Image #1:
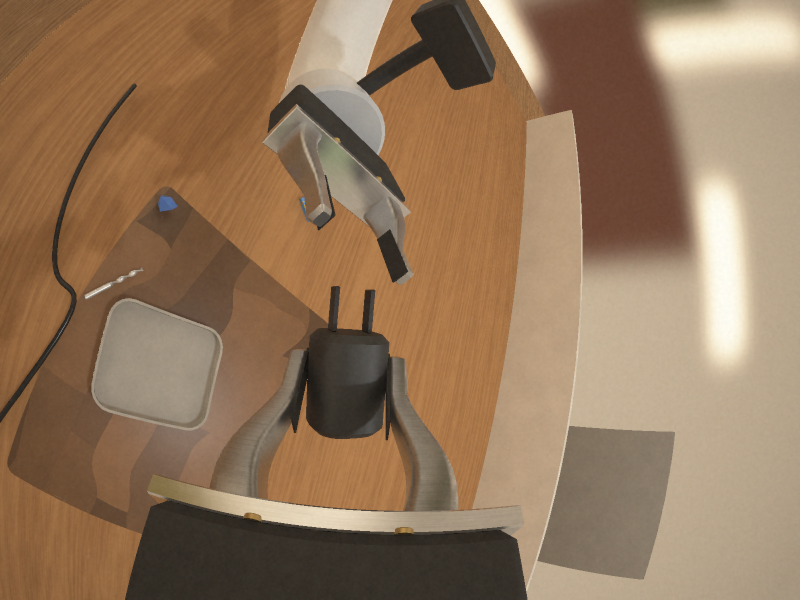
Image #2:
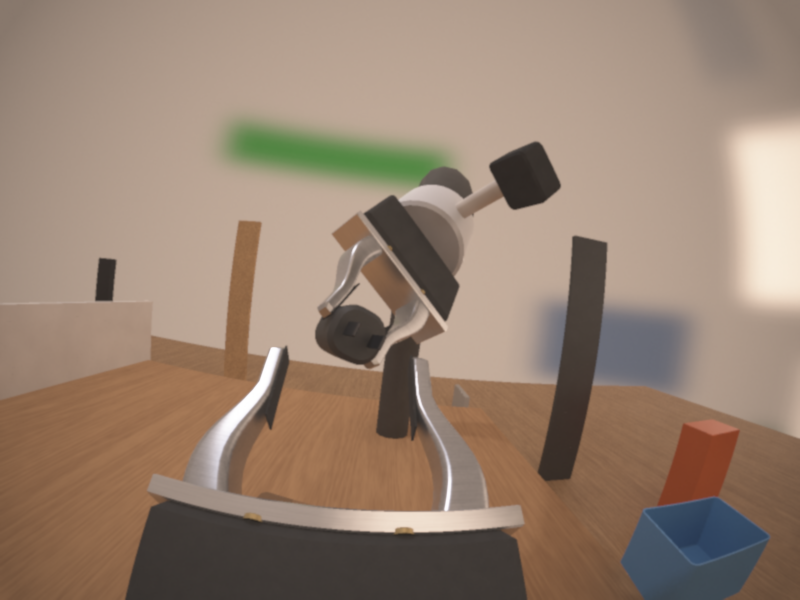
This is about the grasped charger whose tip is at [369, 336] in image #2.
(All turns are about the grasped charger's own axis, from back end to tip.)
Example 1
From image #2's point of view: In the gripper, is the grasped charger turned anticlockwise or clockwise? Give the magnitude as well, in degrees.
22° anticlockwise
